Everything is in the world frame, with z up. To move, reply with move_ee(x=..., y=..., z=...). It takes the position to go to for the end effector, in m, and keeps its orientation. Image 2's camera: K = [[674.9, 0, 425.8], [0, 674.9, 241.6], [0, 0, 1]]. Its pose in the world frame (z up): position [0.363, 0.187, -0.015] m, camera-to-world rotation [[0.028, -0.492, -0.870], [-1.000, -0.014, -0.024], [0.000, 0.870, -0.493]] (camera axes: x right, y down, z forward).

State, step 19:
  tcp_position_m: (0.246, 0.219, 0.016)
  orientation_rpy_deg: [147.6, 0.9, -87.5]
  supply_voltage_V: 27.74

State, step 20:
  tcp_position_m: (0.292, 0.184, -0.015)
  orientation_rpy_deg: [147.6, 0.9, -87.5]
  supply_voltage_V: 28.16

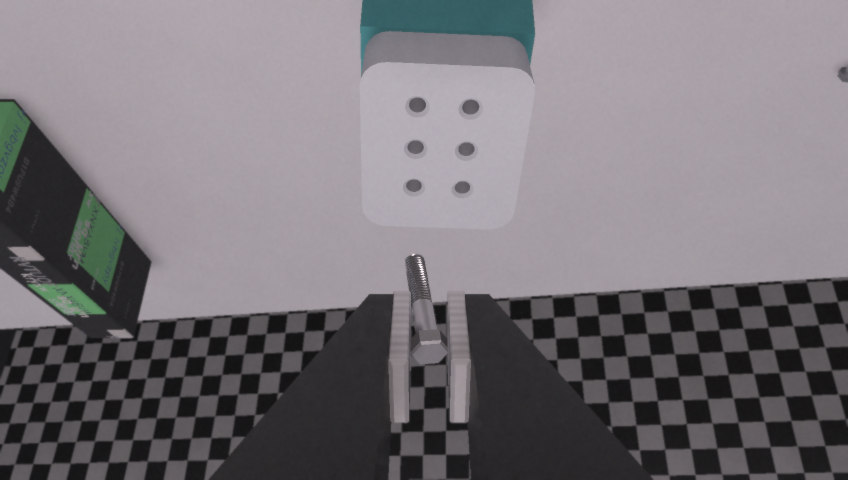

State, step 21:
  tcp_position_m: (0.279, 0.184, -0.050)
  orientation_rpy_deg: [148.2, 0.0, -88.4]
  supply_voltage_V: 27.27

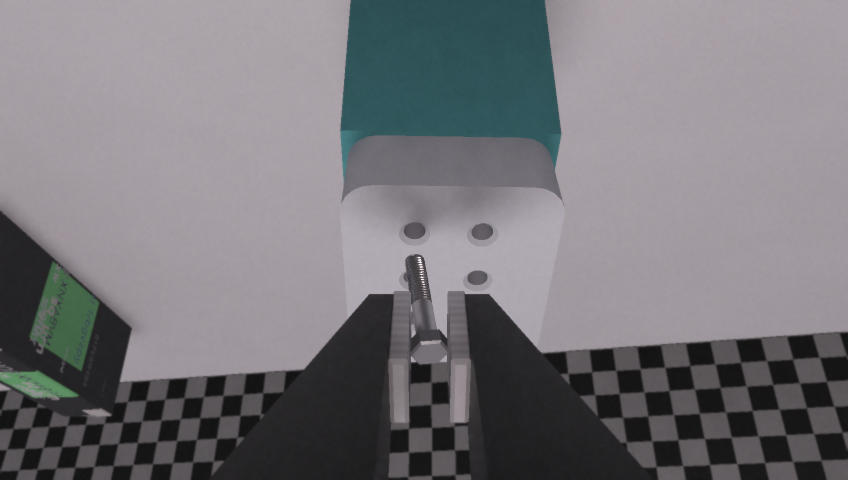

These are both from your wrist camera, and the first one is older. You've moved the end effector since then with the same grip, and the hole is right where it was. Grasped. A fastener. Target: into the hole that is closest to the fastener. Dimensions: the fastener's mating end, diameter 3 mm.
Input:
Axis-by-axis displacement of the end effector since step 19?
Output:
(0.033, -0.035, -0.066)
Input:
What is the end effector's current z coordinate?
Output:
-0.050
